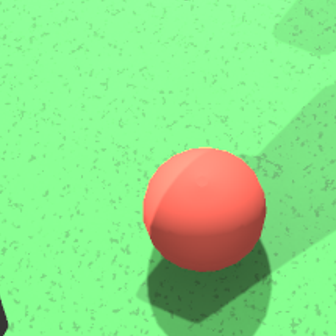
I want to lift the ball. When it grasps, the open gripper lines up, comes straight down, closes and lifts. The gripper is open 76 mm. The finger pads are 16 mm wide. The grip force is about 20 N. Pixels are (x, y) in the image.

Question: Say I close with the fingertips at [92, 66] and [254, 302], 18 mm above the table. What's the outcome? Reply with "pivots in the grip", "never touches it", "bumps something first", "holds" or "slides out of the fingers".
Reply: holds
